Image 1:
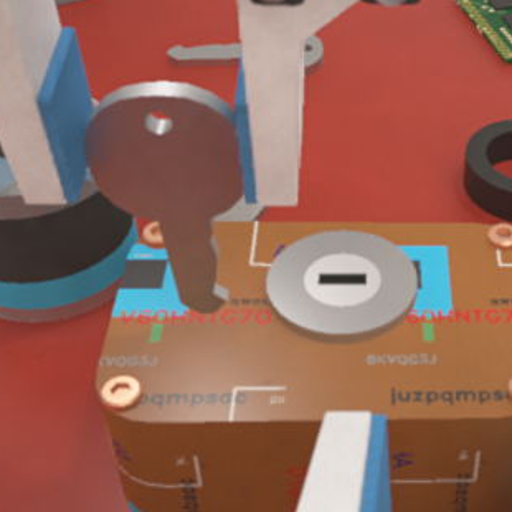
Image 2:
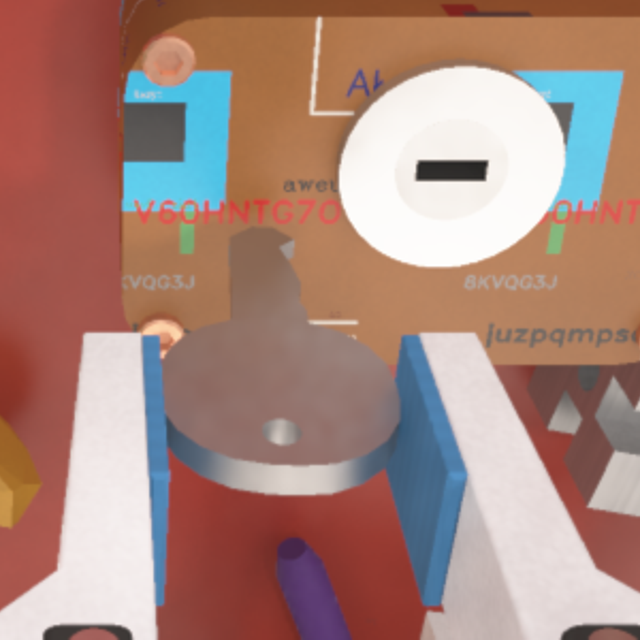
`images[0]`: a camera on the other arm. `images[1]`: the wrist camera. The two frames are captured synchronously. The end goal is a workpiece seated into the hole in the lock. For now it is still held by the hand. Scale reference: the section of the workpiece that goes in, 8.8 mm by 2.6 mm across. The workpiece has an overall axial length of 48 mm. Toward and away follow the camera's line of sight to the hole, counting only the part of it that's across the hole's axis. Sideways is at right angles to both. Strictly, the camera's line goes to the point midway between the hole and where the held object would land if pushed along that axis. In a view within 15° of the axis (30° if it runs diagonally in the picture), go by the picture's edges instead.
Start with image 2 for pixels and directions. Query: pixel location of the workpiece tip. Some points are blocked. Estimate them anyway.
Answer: (261, 235)
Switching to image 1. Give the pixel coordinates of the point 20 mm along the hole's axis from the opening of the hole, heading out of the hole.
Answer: (341, 199)
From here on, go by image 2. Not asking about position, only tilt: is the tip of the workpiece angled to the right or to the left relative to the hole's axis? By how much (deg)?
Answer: right, 4.1°
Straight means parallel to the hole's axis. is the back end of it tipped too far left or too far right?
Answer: left
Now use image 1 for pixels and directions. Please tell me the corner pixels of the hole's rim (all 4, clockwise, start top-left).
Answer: (318, 273), (366, 273), (366, 285), (318, 285)
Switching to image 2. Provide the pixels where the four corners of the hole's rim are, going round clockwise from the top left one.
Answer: (416, 159), (489, 159), (485, 181), (414, 181)
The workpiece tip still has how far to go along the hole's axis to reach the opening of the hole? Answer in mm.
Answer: 1.1 mm
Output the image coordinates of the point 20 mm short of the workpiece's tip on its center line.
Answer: (269, 320)
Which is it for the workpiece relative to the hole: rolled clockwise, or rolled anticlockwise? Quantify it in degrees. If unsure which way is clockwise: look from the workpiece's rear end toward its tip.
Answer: 0.0°
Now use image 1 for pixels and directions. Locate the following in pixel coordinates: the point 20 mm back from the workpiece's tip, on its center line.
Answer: (187, 226)
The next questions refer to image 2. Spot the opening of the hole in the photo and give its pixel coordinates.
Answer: (451, 170)
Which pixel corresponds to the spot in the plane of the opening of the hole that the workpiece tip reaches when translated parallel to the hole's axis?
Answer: (260, 231)
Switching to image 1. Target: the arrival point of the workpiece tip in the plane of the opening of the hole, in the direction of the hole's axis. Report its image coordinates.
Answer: (209, 312)
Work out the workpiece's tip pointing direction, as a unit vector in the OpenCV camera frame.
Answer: [0.00, 0.74, 0.67]
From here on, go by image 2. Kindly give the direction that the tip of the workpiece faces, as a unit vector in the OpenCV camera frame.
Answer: [0.08, -0.42, 0.90]
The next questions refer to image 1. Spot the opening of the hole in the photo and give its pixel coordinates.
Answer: (342, 279)
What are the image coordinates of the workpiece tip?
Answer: (208, 308)
